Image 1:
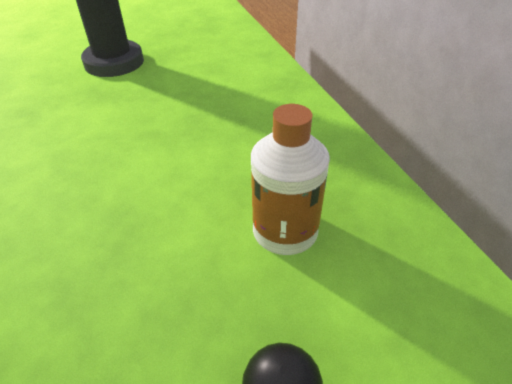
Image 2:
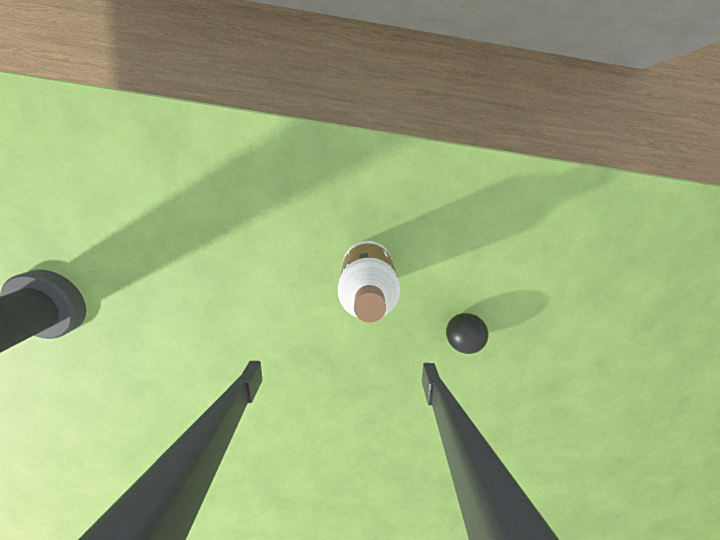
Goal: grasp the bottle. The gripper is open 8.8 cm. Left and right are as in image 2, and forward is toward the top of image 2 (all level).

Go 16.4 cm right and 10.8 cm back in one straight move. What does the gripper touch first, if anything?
Nothing
